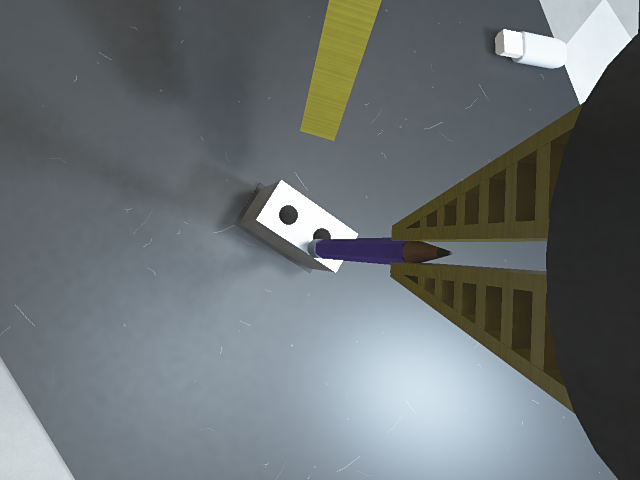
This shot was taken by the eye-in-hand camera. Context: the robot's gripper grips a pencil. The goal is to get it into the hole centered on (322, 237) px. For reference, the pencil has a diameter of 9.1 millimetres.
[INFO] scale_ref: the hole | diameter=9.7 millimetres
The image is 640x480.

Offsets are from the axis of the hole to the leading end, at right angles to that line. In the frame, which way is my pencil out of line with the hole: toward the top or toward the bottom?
bottom
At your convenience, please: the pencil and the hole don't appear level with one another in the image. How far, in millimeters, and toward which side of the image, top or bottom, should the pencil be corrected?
Toward the top, 5.2 mm
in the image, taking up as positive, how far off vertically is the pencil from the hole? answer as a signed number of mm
-5.2 mm
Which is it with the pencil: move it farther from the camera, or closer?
Move it farther from the camera, 4.8 mm.
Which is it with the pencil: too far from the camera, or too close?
Too close to the camera, 4.8 mm.
